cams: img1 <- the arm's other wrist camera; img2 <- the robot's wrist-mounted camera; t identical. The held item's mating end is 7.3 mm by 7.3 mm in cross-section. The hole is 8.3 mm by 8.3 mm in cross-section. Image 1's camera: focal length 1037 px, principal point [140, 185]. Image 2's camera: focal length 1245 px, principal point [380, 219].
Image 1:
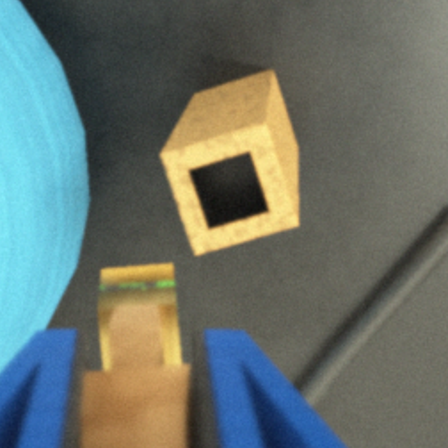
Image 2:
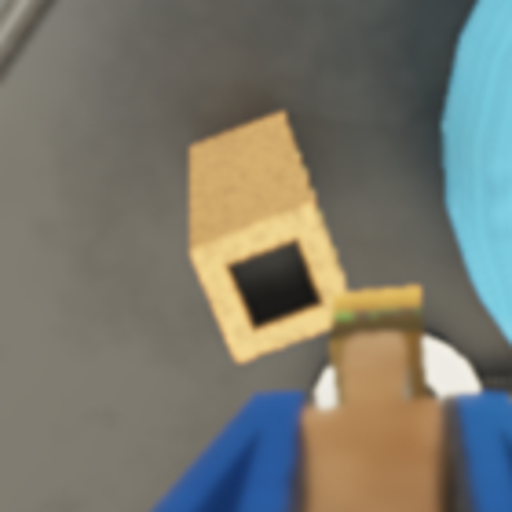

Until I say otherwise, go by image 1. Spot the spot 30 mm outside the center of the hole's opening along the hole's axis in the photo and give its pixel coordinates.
[210, 267]
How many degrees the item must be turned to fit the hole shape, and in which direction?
14° counterclockwise
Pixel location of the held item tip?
[140, 298]
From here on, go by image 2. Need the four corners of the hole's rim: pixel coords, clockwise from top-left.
[224, 264], [298, 236], [325, 305], [252, 332]
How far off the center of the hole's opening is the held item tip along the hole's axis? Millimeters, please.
26 mm
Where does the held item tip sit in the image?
[380, 329]
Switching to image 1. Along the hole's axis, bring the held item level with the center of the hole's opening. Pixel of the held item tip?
[169, 225]
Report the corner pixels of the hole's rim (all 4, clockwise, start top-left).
[187, 169], [250, 150], [270, 212], [208, 230]
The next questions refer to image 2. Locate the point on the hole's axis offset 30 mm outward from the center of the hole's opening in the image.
[297, 404]
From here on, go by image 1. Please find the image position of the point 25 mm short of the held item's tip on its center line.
[140, 414]
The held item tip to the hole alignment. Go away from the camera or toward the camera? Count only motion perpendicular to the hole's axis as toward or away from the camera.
toward
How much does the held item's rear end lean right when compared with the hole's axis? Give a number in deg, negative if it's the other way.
8
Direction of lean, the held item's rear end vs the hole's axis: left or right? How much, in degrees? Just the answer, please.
right, 8 degrees
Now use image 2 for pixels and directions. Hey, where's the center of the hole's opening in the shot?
[275, 285]
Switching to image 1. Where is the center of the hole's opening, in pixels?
[229, 190]
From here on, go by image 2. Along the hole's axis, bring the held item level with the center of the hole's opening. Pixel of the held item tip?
[344, 238]
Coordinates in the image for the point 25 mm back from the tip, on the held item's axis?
[380, 461]
